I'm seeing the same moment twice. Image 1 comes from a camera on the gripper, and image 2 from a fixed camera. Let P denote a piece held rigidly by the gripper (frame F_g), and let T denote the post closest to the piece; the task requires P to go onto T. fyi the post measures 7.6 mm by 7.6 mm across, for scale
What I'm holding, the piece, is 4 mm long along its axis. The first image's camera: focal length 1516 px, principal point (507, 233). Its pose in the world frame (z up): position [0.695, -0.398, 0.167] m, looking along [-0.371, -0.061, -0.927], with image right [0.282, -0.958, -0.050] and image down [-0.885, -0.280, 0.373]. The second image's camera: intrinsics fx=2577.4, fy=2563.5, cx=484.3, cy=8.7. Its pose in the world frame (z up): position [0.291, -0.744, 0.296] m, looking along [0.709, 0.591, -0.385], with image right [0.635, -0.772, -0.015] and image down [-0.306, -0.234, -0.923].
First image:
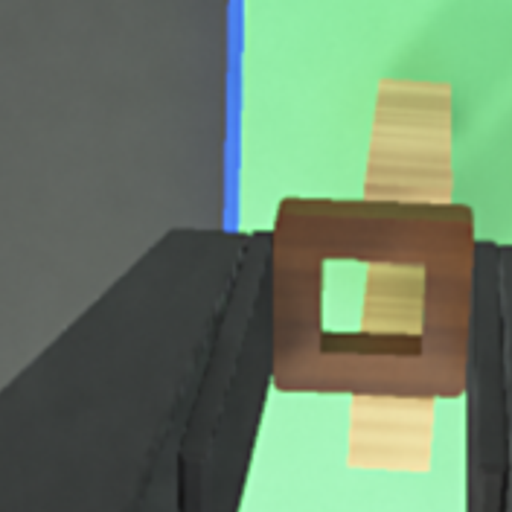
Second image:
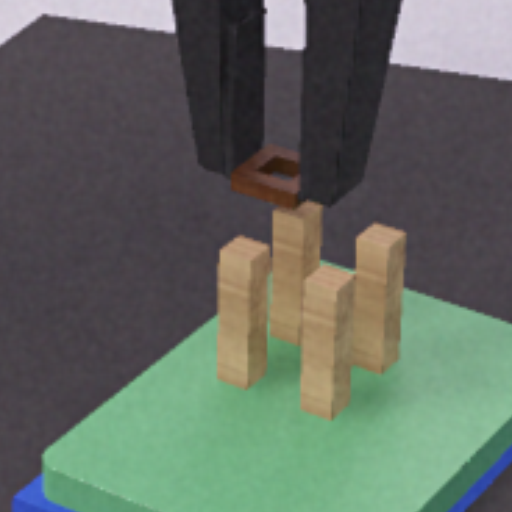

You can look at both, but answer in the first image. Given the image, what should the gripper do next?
Move the piece 2 mm right and 3 mm closer to the camera. Then slide it straight on.
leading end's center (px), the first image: (373, 287)
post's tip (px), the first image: (405, 226)
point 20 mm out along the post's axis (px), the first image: (398, 326)
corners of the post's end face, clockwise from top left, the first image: (364, 183), (451, 189), (445, 269), (359, 263)
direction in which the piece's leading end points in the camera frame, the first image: [-0.04, -0.38, 0.92]
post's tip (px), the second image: (297, 207)
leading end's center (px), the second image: (281, 185)
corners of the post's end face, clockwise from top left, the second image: (273, 210), (292, 195), (322, 205), (303, 219)
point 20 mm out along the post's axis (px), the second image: (300, 125)
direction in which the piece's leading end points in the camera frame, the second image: [-0.07, 0.90, 0.42]
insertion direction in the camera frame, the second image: [-0.06, 0.90, 0.42]
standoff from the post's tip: 6 mm
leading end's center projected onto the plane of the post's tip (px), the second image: (280, 210)
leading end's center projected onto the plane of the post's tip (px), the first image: (376, 258)
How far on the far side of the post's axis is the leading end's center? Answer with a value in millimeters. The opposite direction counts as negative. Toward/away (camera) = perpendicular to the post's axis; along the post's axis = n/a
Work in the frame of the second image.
-2
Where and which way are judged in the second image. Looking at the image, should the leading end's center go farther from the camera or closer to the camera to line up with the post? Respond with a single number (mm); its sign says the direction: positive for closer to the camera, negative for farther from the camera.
-2
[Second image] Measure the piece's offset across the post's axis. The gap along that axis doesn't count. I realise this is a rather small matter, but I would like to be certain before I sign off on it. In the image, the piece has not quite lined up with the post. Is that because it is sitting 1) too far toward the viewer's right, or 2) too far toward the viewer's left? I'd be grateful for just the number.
2
